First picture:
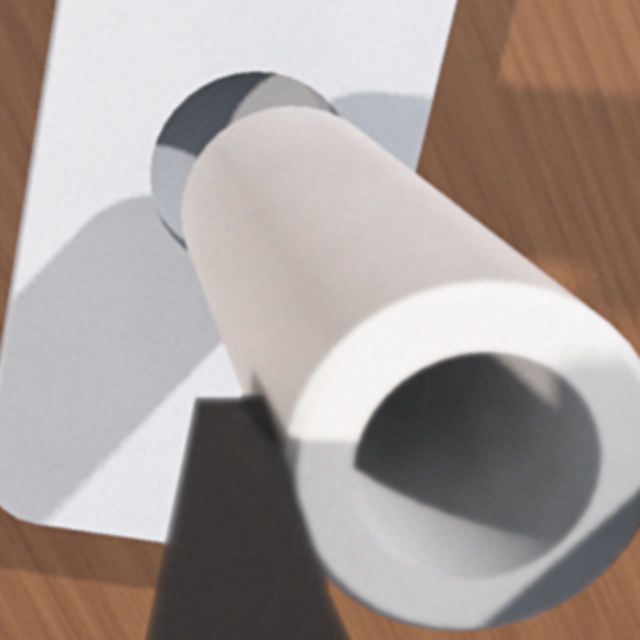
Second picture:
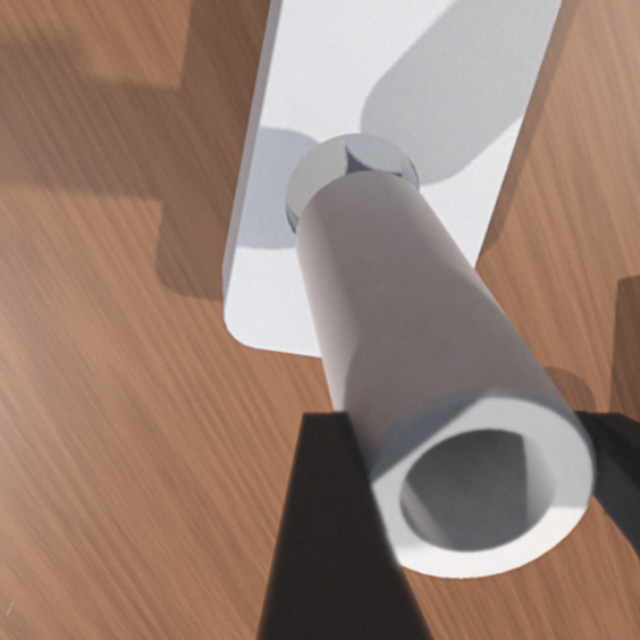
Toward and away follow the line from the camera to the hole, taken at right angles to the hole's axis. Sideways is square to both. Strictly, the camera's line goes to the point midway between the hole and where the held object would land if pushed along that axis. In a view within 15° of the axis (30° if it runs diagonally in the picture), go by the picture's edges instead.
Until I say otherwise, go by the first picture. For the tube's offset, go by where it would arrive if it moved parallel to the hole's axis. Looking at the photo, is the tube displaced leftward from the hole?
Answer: No

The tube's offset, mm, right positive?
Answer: 1 mm

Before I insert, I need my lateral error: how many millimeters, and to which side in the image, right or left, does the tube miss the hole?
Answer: 1 mm, right
